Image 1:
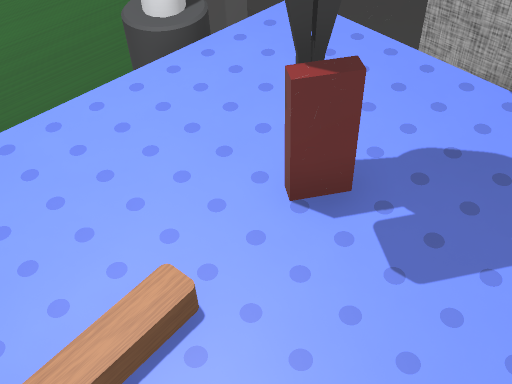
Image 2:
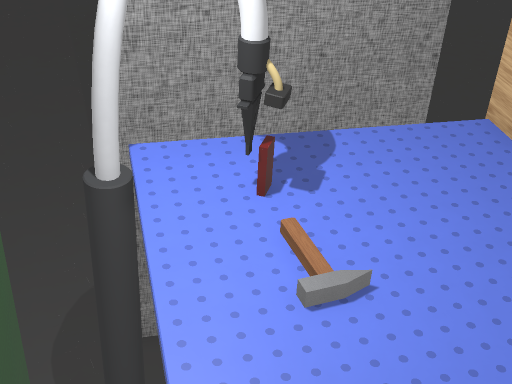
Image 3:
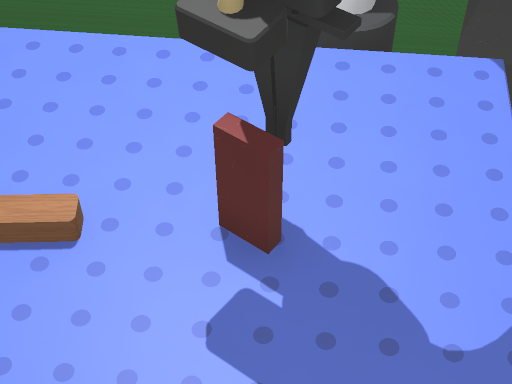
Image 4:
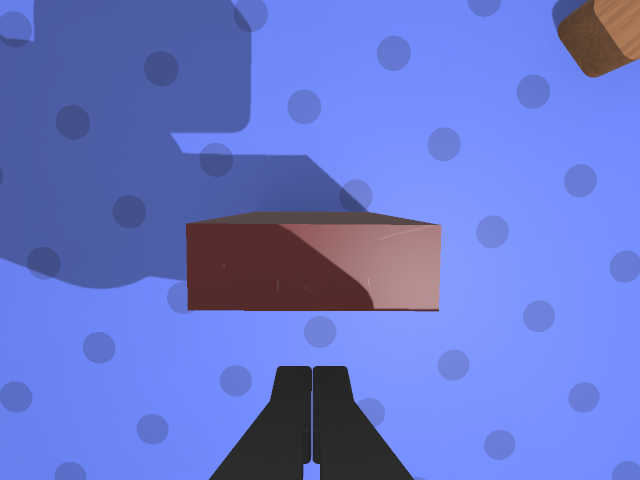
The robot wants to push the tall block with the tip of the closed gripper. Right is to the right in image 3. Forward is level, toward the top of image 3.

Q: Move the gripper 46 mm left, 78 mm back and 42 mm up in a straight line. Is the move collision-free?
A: No.
